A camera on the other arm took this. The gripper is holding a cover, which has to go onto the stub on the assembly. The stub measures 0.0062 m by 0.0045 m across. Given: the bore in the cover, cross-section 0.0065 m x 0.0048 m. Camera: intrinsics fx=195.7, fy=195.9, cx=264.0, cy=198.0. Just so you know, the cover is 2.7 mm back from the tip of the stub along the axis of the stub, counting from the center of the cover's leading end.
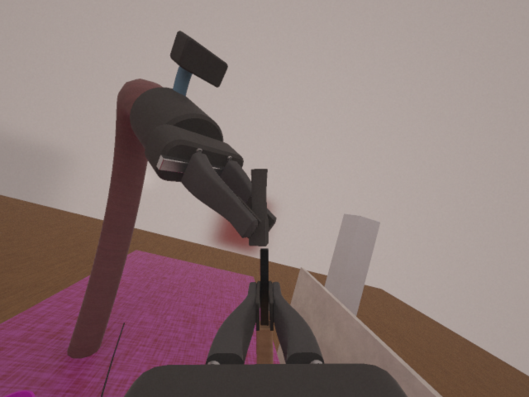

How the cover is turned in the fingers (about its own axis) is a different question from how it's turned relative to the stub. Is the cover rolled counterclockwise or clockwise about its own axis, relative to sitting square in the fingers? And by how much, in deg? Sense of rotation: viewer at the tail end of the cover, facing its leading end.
Unclear from this view: probably between 6 degrees counterclockwise and 34 degrees counterclockwise. A closer look or another angle would help.
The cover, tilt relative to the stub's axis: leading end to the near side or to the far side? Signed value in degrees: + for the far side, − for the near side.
0
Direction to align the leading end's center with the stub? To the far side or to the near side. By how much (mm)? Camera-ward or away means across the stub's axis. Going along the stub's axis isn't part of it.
Unclear from this view: probably between 7.0 mm to the near side and 7.0 mm to the far side. I'd look again from closer, or from another side.
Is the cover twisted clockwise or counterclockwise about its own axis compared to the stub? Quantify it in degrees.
Can't tell exactly from this view: probably between 33 degrees clockwise and 5 degrees clockwise. I'd look again from closer, or from another side.
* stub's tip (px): [264, 248]
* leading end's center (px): [259, 244]
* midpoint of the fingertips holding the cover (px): [262, 229]
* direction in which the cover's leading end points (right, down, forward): [0.00, 1.00, -0.03]
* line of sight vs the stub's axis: 77 degrees
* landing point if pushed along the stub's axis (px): [259, 248]
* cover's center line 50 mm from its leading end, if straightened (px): [258, 176]
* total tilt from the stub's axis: 0 degrees
